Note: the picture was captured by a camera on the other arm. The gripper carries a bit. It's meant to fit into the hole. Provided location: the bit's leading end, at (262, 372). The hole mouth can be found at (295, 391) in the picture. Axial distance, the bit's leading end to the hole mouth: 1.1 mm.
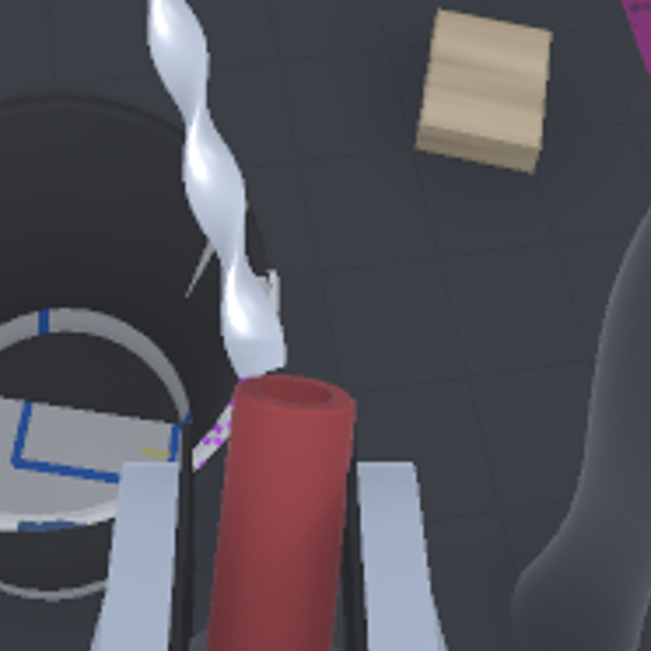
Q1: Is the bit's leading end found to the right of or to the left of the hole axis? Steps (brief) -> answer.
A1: Leading end at (262, 372), hole at (295, 391)
Gap along the axis ≈ 1.1 mm
Pushed straight in, it lands at (260, 386)
Its miss has a component of 34.9 px left
Scale that way ≈ 13.48 px/mm
Offset = 34.9 / 13.48 = 2.6 mm
=> Left

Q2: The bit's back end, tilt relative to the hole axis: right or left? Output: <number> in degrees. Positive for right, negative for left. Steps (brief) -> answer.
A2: Leading end at (262, 372)
20 mm back along its center line: (193, 105)
If it were straight, that would be at (292, 97)
The difference has a component of 98.8 px left
At about 12.94 px/mm, that's 98.8 / 12.94 = 7.6 mm
Its back end leans asin(7.6 / 20) = 22° that way, so its leading end points right
=> -22

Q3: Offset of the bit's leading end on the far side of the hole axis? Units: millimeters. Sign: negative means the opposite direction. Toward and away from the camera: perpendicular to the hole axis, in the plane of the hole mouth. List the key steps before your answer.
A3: Leading end at (262, 372), hole at (295, 391)
Gap along the axis ≈ 1.1 mm
Pushed straight in, it lands at (260, 386)
Its miss has a component of 0.4 px to the far side
Scale that way ≈ 3.9 px/mm
Offset = 0.4 / 3.9 = 0.1 mm
=> +0.1

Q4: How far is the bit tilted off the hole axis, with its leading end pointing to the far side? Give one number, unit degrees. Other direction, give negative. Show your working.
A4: If it were straight, the bit would be seen about 75° from end-on
It's seen about 88° from end-on
Its back end leans 88 - 75 = 13° to the far side, so its leading end points to the near side
=> -13

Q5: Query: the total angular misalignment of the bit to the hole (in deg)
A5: 26
